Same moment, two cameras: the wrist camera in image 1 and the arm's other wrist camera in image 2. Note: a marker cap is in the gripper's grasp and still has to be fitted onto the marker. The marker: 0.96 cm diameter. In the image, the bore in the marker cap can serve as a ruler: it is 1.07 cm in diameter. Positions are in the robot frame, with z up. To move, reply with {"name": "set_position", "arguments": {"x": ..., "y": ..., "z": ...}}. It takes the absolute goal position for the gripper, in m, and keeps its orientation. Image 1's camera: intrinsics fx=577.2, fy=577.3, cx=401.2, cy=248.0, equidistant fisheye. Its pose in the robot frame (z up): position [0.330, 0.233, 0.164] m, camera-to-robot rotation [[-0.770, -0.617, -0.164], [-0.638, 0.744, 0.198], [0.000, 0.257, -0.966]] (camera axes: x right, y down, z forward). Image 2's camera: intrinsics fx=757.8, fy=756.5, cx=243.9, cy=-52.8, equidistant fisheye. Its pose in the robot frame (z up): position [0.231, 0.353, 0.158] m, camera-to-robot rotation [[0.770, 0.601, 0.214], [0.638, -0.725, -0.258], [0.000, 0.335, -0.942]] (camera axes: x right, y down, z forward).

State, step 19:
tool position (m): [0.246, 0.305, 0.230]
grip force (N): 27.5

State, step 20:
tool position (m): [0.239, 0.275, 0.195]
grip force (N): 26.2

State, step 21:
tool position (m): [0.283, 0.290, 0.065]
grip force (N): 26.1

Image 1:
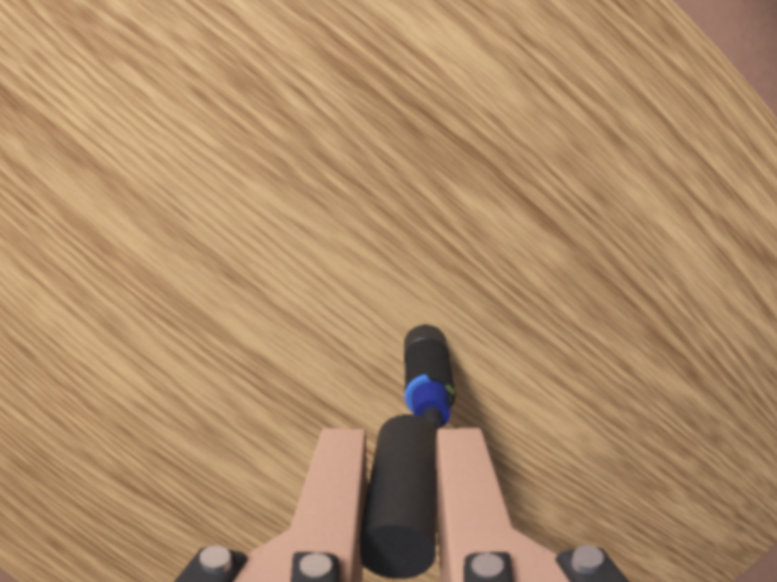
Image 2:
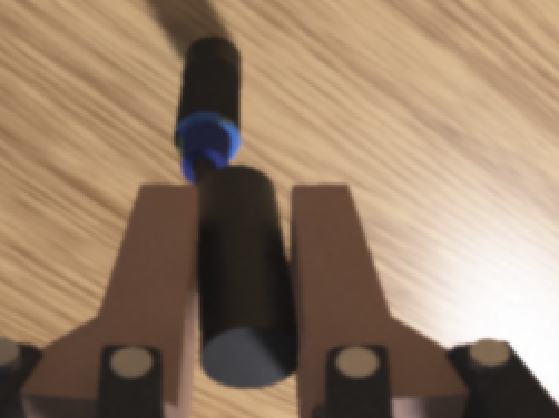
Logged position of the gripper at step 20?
[0.239, 0.275, 0.195]
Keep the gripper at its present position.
{"name": "set_position", "arguments": {"x": 0.283, "y": 0.290, "z": 0.065}}
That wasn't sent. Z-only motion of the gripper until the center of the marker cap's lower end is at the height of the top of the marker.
{"name": "set_position", "arguments": {"x": 0.283, "y": 0.290, "z": 0.062}}
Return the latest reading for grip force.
26.1 N
